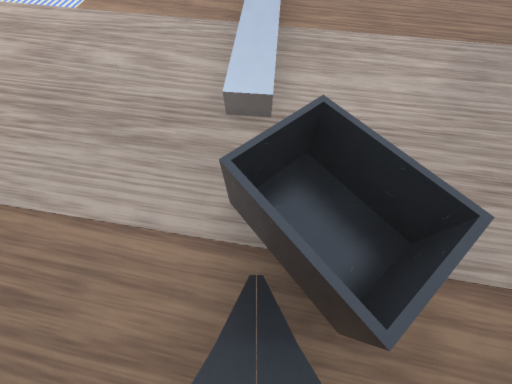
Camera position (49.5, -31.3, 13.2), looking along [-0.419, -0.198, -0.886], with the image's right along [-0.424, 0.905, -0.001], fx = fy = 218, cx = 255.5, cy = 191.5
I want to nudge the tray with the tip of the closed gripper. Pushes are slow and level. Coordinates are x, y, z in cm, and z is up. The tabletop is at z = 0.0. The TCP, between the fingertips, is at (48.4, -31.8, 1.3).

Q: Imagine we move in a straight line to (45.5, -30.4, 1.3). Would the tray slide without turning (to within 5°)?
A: Yes
